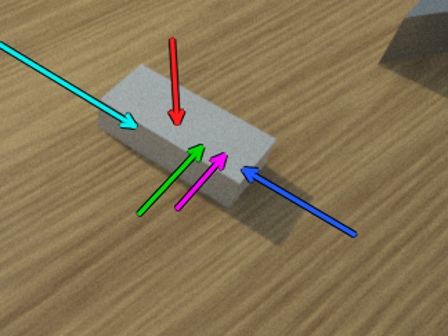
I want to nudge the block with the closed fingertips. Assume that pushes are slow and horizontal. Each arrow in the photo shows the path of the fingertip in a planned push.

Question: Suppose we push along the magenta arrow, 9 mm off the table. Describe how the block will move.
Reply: It slides, and turns counterclockwise by about 35° (seen from above).
